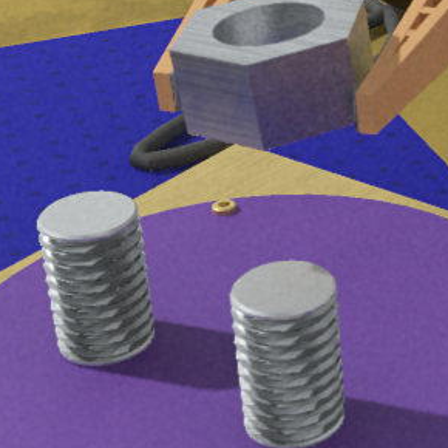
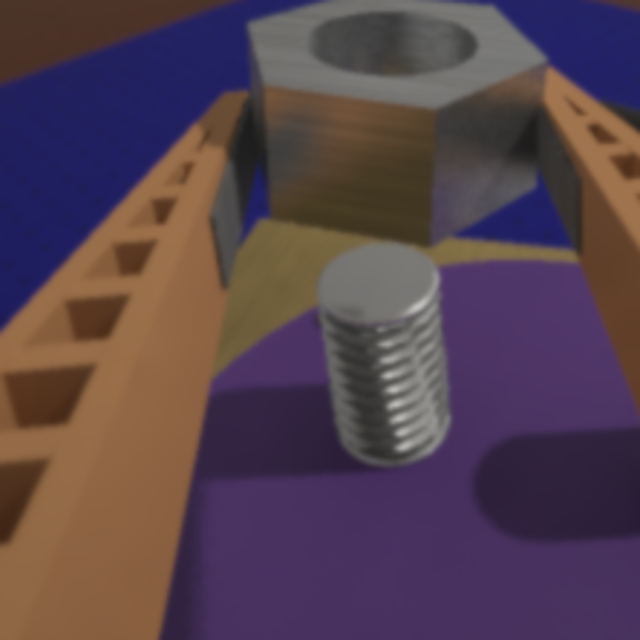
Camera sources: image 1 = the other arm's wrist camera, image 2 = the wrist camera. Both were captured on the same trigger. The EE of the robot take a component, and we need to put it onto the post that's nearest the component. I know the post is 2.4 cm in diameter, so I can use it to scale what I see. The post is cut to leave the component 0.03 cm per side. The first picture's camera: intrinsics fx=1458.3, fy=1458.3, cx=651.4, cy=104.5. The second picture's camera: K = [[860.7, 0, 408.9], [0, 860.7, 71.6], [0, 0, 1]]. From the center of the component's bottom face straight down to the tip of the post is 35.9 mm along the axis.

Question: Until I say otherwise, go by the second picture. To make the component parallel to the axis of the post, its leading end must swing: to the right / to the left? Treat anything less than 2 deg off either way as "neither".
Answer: right
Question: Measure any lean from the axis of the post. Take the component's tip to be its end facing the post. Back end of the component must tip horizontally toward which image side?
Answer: Left
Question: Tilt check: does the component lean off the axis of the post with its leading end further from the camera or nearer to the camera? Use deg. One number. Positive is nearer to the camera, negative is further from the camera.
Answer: 1
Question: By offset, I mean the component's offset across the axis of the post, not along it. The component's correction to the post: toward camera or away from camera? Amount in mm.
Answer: Away from camera, 18.5 mm.
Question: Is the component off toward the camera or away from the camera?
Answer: toward the camera
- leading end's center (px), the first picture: [285, 106]
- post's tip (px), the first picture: [283, 286]
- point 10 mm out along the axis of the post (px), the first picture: [280, 248]
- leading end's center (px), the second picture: [389, 165]
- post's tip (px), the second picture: [377, 278]
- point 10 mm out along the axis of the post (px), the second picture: [372, 235]
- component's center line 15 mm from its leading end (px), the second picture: [391, 75]
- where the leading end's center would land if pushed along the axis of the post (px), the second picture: [406, 345]
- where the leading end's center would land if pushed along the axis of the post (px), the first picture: [296, 242]
